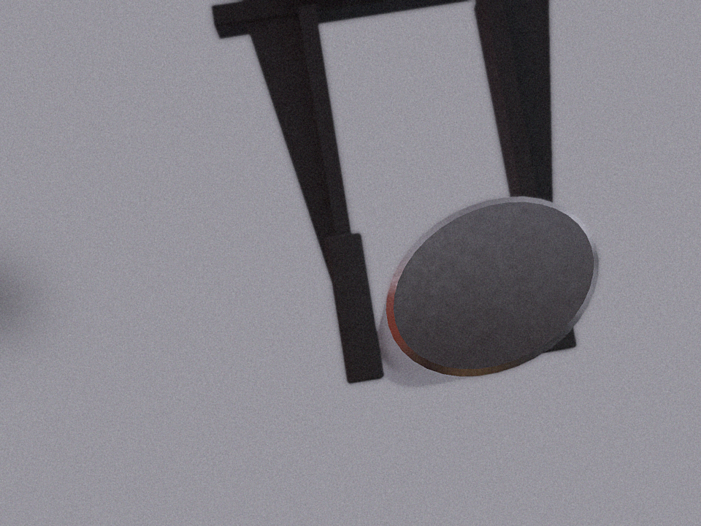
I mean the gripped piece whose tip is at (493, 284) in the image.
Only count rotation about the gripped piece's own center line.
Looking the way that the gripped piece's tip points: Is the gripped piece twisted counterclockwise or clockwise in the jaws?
Clockwise

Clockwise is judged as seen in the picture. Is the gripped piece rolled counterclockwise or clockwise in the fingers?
Counterclockwise

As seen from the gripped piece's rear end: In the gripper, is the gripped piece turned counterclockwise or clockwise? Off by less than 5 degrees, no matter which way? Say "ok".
Clockwise
